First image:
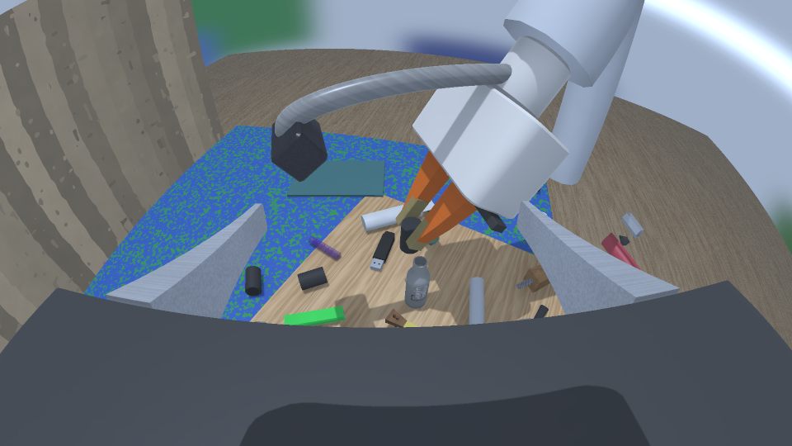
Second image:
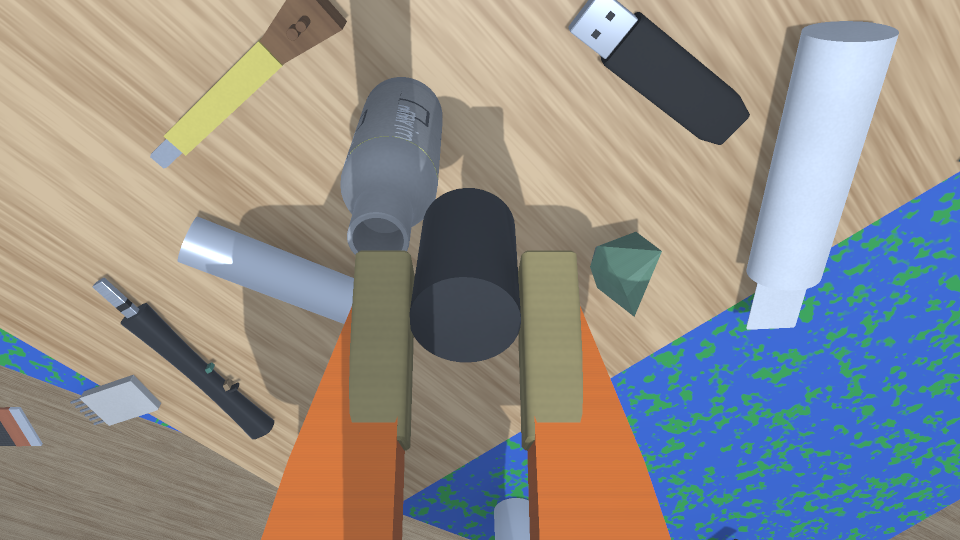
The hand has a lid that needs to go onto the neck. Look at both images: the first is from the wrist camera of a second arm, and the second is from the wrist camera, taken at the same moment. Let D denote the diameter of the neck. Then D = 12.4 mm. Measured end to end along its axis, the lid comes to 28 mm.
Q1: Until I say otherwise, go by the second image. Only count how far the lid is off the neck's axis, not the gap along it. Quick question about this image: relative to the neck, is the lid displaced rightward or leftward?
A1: It's displaced rightward.
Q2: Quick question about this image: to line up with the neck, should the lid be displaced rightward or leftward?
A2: It should be displaced leftward.
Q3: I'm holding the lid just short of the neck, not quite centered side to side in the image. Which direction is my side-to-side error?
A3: Rightward.
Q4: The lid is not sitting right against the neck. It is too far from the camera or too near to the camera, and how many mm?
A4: Too near to the camera, by 5.6 mm.
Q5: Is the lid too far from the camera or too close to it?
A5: Too close to the camera, by 5.6 mm.
